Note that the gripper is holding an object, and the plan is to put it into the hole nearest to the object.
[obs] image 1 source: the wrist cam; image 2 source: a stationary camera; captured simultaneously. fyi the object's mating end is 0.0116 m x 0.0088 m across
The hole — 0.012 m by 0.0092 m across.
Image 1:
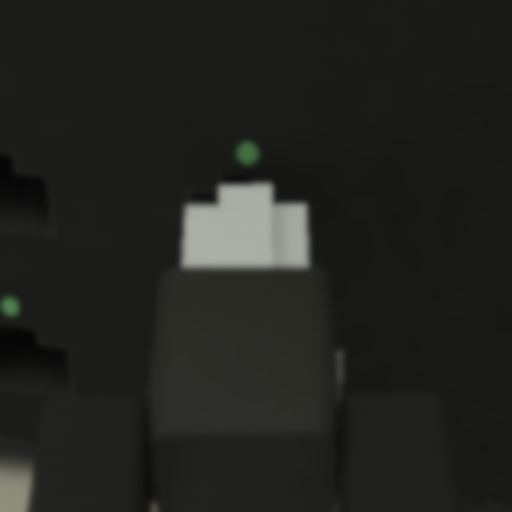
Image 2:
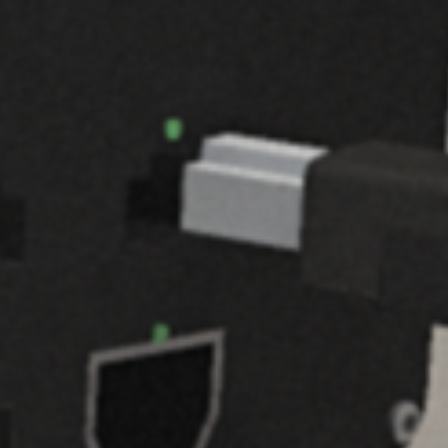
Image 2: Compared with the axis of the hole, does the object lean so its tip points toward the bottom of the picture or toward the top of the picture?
down
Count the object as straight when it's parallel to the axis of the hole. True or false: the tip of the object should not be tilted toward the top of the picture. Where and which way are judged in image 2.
False
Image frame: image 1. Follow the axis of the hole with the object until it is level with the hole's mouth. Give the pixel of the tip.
(257, 203)
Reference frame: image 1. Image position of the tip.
(246, 233)
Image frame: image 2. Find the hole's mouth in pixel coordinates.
(166, 207)
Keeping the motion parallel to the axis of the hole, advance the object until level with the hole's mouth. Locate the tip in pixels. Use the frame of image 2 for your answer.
(173, 180)
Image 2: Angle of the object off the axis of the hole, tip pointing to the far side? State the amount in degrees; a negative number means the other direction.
-11
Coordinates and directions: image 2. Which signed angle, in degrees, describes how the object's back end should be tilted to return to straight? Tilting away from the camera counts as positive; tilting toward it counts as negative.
-11°
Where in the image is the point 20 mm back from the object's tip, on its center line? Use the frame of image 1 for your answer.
(245, 358)
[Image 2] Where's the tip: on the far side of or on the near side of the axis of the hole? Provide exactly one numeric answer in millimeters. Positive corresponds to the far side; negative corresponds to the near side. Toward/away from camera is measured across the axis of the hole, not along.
0.1
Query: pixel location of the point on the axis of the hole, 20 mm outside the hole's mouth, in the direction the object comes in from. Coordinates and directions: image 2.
(307, 243)
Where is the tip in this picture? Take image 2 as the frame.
(210, 189)
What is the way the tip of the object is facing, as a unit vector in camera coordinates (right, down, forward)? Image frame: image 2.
[-0.84, -0.17, 0.52]
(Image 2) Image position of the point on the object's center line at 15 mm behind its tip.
(335, 210)
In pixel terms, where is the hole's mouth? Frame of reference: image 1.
(249, 226)
